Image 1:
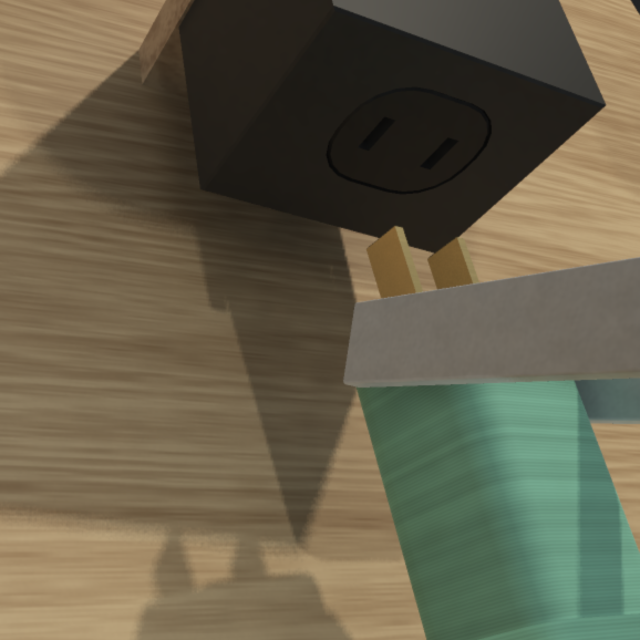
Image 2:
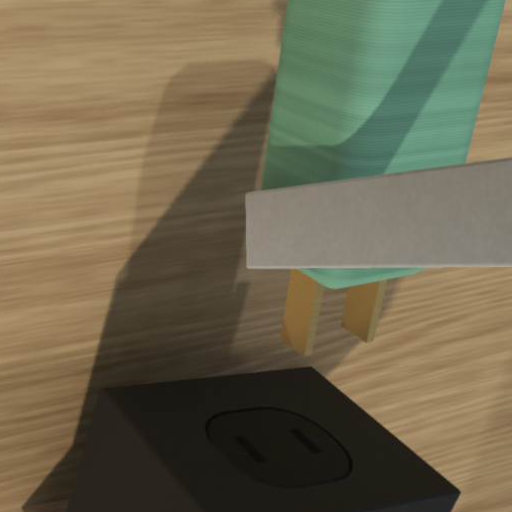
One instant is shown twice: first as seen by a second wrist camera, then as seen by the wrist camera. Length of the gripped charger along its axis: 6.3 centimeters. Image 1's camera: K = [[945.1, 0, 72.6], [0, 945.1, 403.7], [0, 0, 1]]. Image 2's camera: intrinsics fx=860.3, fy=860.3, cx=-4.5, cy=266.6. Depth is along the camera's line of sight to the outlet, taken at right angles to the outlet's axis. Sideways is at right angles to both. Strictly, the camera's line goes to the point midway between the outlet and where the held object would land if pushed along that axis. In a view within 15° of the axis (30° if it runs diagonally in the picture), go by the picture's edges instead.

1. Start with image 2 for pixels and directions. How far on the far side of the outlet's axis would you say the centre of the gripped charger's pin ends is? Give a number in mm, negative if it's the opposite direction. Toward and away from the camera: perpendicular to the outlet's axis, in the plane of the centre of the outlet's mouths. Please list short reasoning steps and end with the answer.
Image 2: tip at (326, 341), outlet at (278, 444)
Image 1: tip at (414, 241), outlet at (408, 144)
Let g be the gap along the axis, d the offset away from image 2's camera, and s the offset to the right in image 2
s ≈ 1.0 mm
In image 2 it looks 19.3 mm out along the axis: 0.85 g + 0.53 d = 19.3
In image 1 it looks -3.0 mm across the axis (right is positive): -0.98 d + 0.18 s = -3.0
Solving: g = 20.7 mm, d = 3.2 mm
=> 3.2
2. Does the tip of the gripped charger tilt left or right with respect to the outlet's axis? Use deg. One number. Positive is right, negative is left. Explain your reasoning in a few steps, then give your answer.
Tip at (326, 341)
50 mm back along its center line: (383, 42)
If it were straight, that would be at (443, 49)
The difference has a component of 57.5 px left
At about 7.41 px/mm, that's 57.5 / 7.41 = 7.8 mm
Its back end leans asin(7.8 / 50) = 9° that way, so its tip points right
=> 9
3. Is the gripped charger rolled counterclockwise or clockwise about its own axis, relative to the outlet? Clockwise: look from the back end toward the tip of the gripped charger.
Clockwise
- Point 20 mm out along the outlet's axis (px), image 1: (435, 238)
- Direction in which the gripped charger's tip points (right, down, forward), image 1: [-0.14, -0.91, 0.39]
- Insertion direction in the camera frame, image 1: [-0.03, -0.86, 0.51]
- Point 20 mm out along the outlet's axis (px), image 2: (315, 350)
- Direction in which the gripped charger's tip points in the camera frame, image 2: [0.00, 0.90, 0.43]
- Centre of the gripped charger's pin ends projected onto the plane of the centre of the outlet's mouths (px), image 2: (287, 438)
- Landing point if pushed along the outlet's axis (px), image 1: (387, 144)
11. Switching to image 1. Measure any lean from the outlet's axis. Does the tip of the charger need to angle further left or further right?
Further right
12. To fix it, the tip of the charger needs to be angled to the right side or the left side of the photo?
It needs to be angled to the right side.
